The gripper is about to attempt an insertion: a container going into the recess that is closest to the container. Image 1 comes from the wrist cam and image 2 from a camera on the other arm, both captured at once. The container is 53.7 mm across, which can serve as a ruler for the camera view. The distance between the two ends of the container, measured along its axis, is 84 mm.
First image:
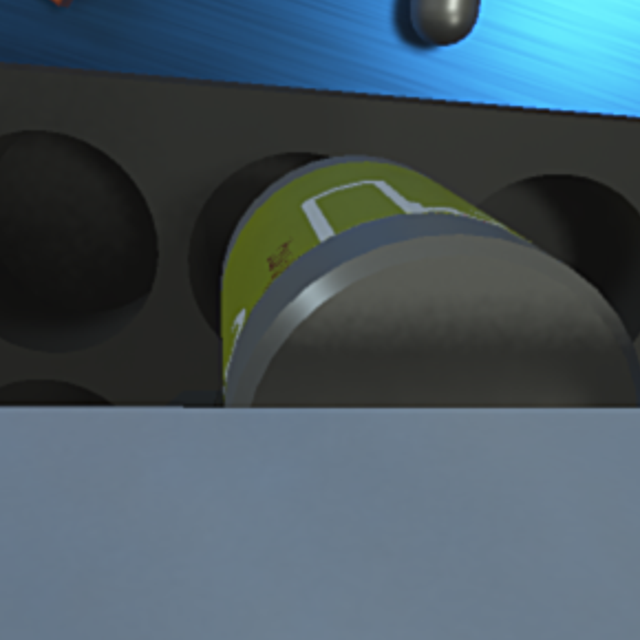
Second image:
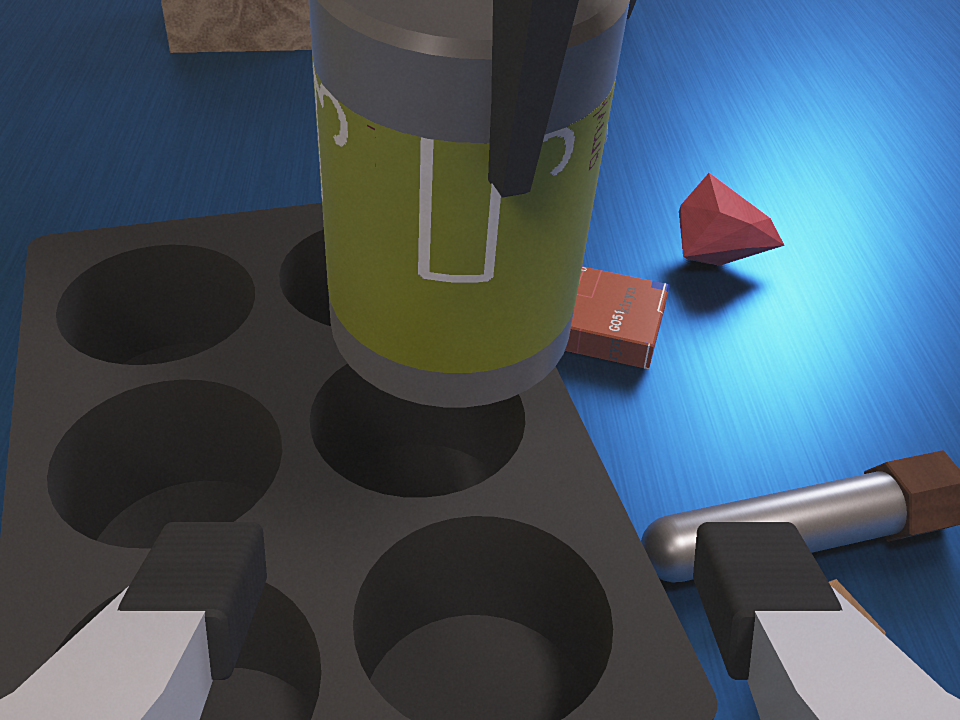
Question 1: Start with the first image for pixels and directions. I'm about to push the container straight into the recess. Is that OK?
Not yet. Tilt the container's tail end 6 degrees to the left, pivoting on its leading end. Shift the container 11.2 mm to the left and 4.3 mm toward the bottom of the picture. Then slide it straight in.
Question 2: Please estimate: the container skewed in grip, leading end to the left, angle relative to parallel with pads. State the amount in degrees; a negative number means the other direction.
6
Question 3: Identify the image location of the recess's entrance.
(299, 266)
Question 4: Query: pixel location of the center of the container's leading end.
(350, 286)
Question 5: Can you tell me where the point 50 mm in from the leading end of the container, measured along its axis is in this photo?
(393, 363)
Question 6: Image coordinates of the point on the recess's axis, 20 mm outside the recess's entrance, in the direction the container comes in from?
(298, 285)
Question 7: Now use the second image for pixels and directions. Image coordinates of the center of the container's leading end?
(450, 322)
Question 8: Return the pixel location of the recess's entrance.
(418, 415)
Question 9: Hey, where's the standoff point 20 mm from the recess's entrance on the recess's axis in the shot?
(417, 357)
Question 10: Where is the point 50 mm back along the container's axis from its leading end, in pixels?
(461, 136)
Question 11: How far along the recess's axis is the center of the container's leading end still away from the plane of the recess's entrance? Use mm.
39.0 mm
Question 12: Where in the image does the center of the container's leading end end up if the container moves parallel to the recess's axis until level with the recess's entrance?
(447, 441)
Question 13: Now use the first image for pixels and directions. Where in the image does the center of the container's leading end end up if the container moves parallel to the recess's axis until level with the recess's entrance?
(344, 249)
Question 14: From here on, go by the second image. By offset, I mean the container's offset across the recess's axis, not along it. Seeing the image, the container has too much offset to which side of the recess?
The right
